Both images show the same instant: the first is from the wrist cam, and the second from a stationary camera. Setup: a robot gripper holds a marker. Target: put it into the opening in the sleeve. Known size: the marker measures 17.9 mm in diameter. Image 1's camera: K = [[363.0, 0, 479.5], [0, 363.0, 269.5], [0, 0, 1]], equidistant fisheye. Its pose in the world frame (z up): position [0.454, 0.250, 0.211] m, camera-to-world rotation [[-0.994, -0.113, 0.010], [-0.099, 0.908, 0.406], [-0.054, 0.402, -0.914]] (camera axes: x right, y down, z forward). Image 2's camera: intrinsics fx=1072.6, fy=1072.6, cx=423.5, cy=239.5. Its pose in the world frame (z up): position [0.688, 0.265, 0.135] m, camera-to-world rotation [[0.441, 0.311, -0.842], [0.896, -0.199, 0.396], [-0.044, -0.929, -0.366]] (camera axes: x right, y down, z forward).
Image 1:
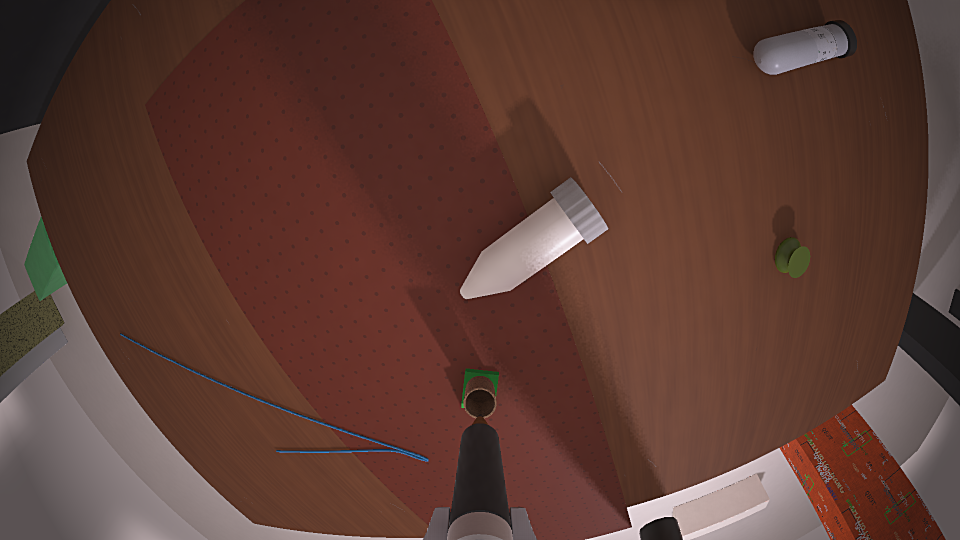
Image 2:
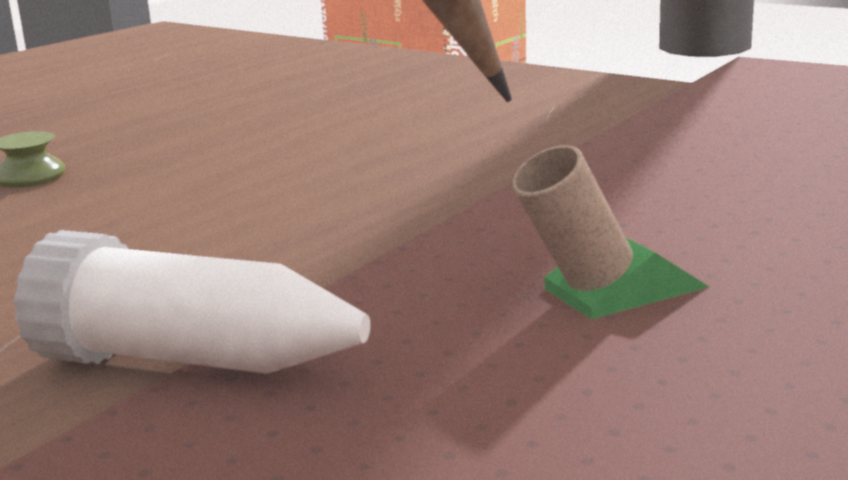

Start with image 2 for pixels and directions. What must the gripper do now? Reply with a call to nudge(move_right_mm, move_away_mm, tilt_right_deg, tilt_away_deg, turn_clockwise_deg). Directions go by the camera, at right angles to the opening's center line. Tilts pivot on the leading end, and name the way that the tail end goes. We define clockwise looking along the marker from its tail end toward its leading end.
nudge(-0.2, -0.1, 0, 0, 0)
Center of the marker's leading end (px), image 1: (480, 415)
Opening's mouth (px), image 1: (480, 403)
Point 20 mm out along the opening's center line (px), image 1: (480, 412)
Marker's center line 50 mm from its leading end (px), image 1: (480, 449)
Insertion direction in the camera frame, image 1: [0.00, 0.08, 1.00]
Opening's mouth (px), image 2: (546, 169)
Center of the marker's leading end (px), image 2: (509, 100)
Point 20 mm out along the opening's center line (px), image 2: (515, 113)
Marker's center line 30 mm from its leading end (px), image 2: (458, 6)
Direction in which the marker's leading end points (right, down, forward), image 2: [0.47, 0.72, 0.51]
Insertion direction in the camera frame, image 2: [0.47, 0.72, 0.51]
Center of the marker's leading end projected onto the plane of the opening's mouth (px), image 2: (546, 168)
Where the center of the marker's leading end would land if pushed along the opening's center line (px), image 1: (480, 403)
